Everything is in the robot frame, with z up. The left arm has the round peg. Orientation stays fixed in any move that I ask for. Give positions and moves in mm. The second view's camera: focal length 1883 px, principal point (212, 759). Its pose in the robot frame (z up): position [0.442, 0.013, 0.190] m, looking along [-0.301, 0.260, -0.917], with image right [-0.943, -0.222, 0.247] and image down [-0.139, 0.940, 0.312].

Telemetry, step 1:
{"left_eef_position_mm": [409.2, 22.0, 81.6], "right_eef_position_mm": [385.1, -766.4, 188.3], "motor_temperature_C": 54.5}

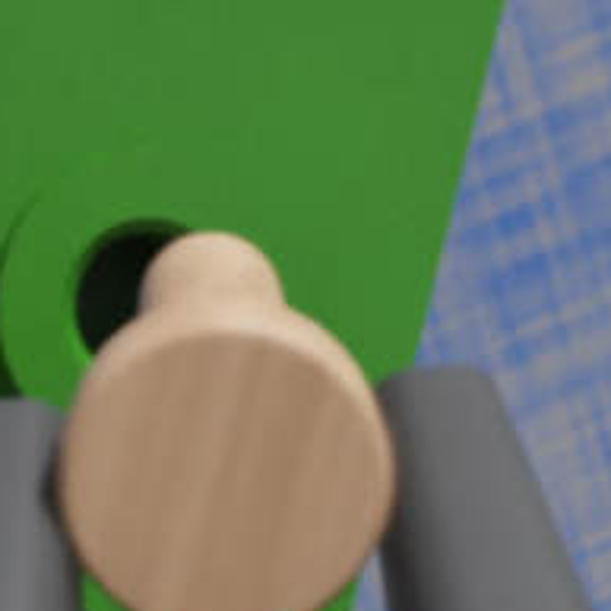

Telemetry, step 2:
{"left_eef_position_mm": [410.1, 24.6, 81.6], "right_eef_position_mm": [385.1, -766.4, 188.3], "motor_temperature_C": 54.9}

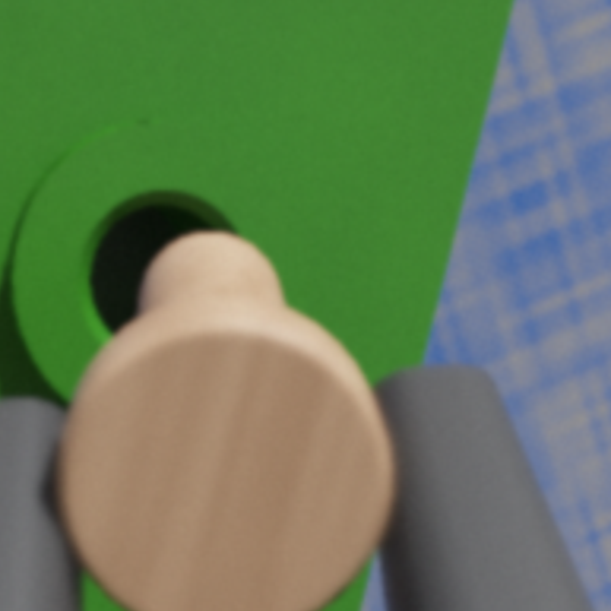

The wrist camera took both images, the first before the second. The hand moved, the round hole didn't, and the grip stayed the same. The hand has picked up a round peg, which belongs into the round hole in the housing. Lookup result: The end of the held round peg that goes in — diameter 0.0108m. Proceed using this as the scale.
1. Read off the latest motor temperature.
54.9 C
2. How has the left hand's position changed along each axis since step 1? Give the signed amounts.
[0.9, 2.6, 0.0]
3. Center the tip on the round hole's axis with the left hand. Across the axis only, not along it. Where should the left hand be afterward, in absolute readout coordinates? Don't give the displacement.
[409.8, 24.3, 81.6]
